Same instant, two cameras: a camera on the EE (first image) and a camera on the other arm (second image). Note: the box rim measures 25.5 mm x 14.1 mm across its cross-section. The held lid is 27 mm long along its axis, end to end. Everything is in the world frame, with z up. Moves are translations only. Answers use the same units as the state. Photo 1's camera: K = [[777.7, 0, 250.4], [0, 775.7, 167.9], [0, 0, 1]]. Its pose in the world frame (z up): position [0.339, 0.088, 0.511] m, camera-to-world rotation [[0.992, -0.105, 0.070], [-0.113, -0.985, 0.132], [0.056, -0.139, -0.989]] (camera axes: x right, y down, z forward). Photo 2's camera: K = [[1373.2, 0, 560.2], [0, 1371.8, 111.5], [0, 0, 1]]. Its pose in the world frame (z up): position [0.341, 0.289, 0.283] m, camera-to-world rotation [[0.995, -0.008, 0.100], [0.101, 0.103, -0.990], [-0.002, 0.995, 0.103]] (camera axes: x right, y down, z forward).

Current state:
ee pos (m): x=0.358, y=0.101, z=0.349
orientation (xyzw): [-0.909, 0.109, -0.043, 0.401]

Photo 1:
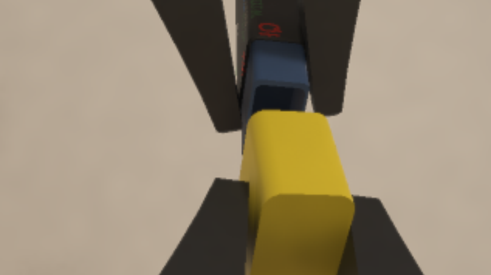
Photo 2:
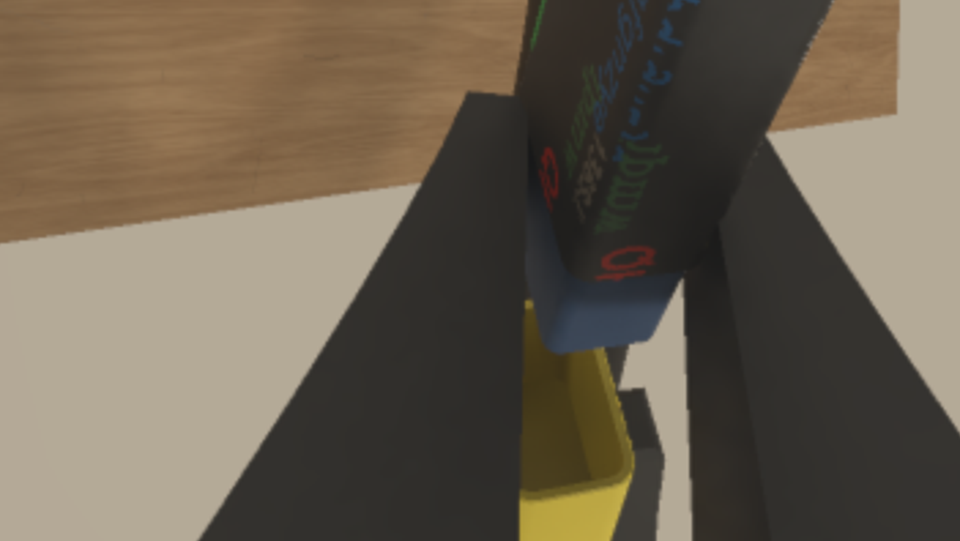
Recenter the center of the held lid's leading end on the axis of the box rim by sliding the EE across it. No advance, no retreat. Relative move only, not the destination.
x=0.000, y=-0.005, z=-0.005
